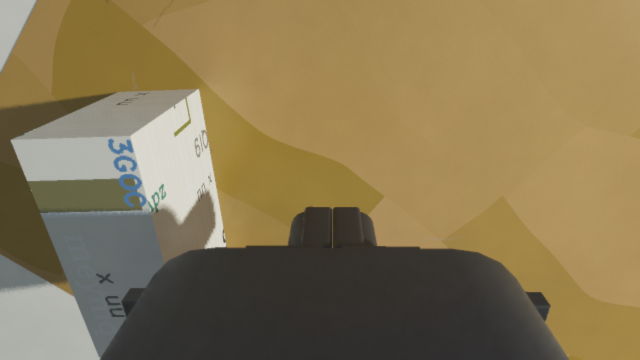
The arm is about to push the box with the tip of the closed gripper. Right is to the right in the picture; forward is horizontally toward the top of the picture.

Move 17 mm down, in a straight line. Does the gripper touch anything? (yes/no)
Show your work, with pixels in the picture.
Path of the gripper's tip: [332, 229] to [332, 206]
Height above the table: 45 mm to 28 mm
Nothing is in the way.
Answer: no
